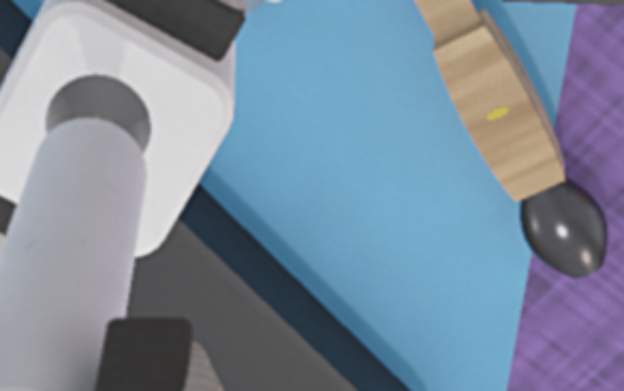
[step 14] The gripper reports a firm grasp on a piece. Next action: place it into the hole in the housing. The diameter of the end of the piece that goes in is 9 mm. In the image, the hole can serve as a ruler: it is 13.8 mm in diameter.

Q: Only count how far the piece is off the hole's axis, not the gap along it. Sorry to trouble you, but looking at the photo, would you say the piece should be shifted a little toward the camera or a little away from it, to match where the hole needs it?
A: away
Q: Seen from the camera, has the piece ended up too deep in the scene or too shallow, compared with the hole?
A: Too shallow
